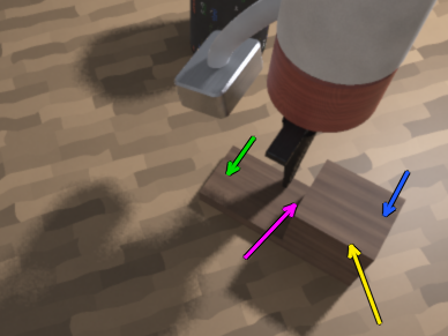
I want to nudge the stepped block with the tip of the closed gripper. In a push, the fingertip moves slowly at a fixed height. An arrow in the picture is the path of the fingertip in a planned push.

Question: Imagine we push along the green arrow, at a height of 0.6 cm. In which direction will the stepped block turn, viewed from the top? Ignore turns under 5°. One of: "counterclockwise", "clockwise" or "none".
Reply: counterclockwise

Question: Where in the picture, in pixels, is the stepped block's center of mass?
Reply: (319, 217)

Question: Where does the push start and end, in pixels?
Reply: From (253, 138) to (228, 173)
